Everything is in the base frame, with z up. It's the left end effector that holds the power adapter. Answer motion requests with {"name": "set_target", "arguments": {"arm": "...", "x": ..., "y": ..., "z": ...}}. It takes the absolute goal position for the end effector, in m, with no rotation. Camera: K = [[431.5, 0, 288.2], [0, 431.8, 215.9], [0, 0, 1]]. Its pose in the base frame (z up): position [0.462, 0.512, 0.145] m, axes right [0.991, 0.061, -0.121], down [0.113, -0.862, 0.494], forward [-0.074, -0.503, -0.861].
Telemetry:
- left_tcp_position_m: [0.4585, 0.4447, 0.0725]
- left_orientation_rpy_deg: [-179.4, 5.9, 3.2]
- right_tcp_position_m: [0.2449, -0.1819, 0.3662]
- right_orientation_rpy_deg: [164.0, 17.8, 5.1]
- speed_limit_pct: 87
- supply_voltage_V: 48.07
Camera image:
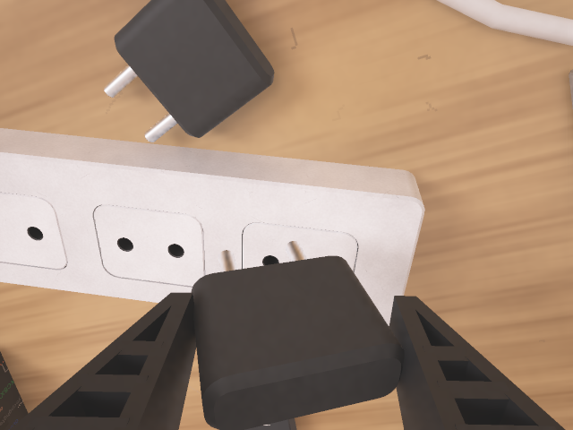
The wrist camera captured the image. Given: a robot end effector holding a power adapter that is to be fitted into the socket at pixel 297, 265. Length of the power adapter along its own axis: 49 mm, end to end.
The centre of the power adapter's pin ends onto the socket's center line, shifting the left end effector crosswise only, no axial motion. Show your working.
Now at [0.4585, 0.4447, 0.0725]
Move by [0.0097, -0.0215, 0.0000]
x: 0.4585 + 0.0097 = 0.4682
y: 0.4447 - 0.0215 = 0.4232
z: 0.0725 + 0.0000 = 0.0725
=> {"name": "set_target", "arguments": {"arm": "left", "x": 0.4682, "y": 0.4232, "z": 0.0725}}
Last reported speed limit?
87%
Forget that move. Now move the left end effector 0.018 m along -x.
{"name": "set_target", "arguments": {"arm": "left", "x": 0.4405, "y": 0.4447, "z": 0.0725}}
